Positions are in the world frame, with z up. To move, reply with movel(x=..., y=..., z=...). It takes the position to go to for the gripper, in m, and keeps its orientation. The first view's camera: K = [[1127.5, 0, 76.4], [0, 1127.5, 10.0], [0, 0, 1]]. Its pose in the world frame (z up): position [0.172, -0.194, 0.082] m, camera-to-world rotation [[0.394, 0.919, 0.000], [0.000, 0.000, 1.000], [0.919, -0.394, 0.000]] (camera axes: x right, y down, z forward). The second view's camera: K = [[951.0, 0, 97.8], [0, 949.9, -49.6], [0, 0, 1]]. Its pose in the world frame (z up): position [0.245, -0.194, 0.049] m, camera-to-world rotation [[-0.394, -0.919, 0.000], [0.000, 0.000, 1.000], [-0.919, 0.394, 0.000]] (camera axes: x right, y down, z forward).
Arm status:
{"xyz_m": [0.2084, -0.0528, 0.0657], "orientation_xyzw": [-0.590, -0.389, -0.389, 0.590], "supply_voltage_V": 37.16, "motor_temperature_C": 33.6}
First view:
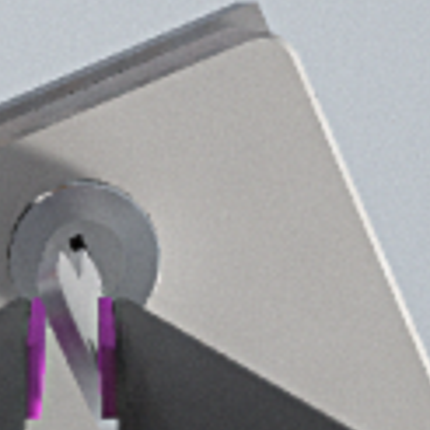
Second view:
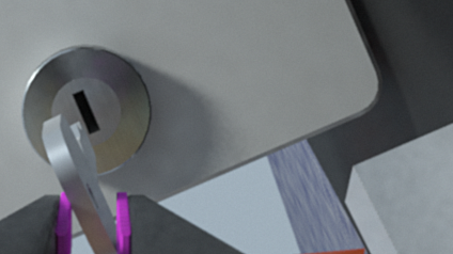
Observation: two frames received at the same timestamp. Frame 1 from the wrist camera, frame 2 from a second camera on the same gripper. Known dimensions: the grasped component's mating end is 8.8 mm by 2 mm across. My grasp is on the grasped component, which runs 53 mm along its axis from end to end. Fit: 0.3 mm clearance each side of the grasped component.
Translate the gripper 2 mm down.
movel(x=0.2084, y=-0.0528, z=0.0637)
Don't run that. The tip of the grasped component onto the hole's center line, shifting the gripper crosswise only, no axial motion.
movel(x=0.2095, y=-0.0528, z=0.0642)
